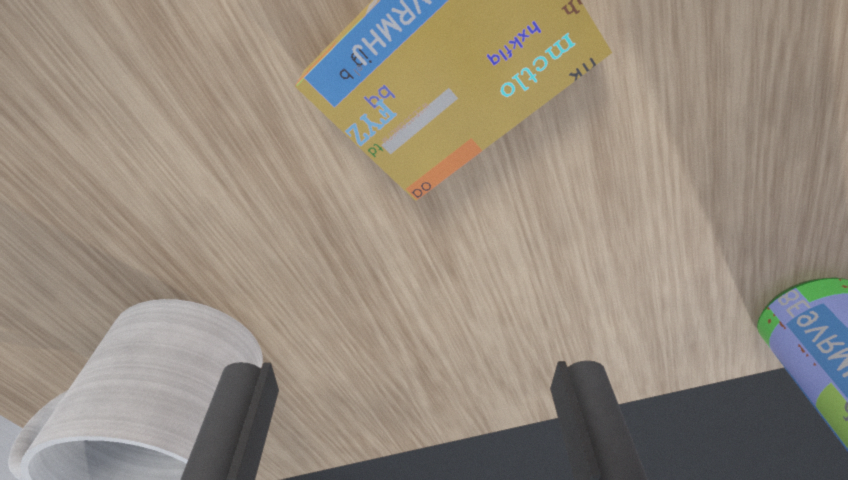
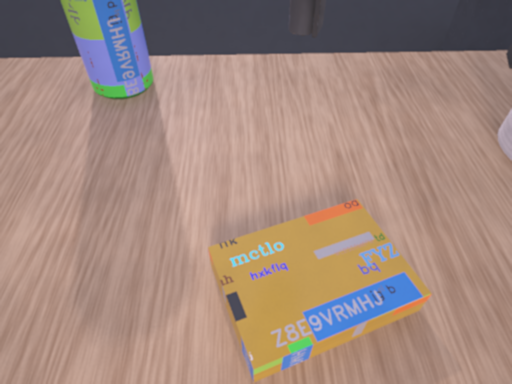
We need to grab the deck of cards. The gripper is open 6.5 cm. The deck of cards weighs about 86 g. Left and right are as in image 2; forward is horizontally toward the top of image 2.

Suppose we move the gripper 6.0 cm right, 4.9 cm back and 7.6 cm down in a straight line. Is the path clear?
Yes
